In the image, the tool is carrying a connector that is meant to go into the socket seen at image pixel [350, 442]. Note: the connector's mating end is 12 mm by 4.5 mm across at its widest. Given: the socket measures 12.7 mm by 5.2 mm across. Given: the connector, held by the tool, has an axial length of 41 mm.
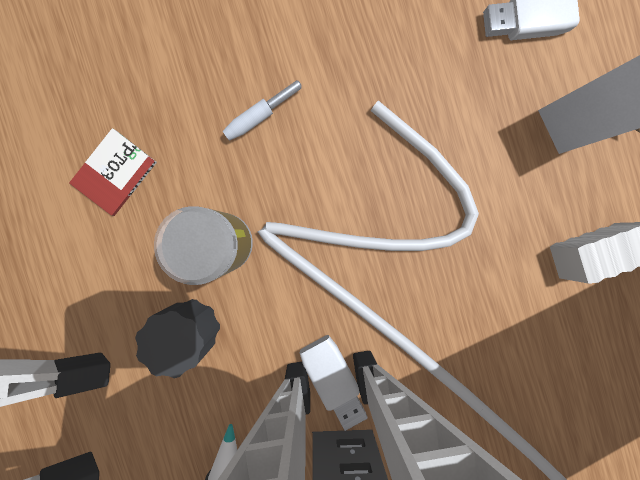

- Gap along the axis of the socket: 7 mm
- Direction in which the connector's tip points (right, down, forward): [0.47, 0.88, -0.01]
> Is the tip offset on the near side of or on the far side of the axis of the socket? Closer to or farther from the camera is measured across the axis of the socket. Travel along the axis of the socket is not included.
Far side
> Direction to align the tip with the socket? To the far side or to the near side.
Near side
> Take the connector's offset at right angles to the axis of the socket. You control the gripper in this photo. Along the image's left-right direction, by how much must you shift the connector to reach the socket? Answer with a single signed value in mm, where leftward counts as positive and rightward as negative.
+2 mm
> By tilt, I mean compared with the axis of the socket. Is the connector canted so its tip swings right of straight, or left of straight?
Right
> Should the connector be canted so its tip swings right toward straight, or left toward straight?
Left
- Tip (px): (355, 422)
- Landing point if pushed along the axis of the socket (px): (355, 436)
